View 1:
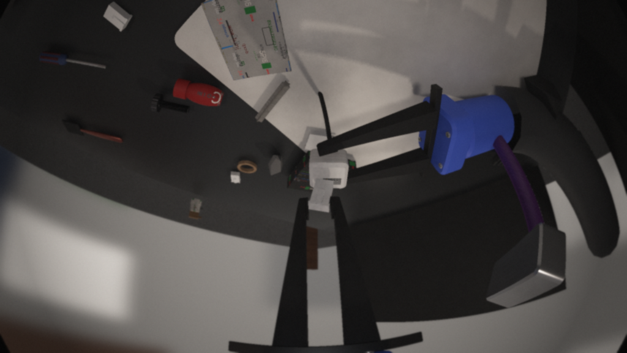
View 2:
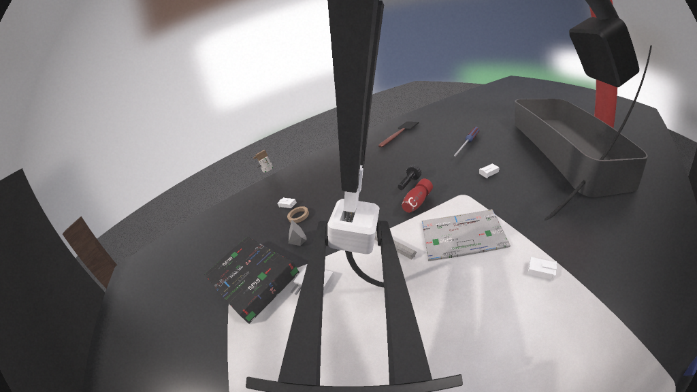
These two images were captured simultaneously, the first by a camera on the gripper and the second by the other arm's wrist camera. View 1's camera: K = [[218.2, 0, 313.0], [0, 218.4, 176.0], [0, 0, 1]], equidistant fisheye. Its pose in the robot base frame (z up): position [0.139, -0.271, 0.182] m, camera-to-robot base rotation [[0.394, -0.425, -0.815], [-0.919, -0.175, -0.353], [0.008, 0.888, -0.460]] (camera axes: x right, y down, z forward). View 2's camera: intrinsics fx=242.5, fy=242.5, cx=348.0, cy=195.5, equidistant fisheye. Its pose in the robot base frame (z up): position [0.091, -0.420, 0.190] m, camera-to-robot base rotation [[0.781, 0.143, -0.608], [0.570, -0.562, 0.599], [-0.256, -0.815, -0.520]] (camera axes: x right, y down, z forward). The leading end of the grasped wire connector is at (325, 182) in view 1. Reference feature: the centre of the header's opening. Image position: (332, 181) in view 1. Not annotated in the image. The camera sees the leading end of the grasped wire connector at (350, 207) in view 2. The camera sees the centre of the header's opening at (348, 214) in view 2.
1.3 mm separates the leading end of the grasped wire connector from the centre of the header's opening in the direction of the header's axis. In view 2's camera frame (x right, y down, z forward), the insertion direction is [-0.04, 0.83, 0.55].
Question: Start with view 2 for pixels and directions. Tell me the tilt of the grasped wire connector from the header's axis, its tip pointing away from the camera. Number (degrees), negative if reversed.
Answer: -10.2

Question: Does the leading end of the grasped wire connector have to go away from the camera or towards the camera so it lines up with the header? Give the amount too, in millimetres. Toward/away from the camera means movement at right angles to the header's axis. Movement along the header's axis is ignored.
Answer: 5.2 mm towards

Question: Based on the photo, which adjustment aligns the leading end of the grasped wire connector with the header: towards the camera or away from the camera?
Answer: Towards

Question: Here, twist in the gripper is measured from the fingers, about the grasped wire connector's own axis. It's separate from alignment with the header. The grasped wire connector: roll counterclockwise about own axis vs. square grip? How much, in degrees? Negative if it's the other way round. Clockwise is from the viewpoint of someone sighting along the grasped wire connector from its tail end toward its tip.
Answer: 0.0

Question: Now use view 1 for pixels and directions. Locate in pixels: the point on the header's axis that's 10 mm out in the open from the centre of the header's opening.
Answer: (332, 191)

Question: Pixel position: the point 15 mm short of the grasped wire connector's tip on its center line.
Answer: (321, 197)

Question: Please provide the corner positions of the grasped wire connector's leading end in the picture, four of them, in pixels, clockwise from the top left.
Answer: (316, 178), (333, 180), (333, 186), (316, 184)

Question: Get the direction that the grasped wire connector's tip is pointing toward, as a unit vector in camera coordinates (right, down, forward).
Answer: [0.22, -0.70, 0.68]

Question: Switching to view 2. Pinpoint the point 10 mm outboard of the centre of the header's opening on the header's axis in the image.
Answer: (349, 199)

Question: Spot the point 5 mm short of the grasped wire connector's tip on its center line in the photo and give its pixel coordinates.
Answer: (351, 199)

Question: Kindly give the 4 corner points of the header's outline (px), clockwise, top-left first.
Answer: (344, 206), (356, 208), (352, 222), (339, 220)

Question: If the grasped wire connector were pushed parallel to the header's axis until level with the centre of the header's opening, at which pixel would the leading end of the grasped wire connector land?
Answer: (350, 208)

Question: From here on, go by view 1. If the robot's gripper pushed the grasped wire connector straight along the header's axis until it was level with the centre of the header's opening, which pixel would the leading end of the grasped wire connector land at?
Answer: (325, 181)

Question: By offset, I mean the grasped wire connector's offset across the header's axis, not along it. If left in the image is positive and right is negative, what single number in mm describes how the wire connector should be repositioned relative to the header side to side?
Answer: -5.3 mm

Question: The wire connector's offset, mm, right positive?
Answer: -5.3 mm
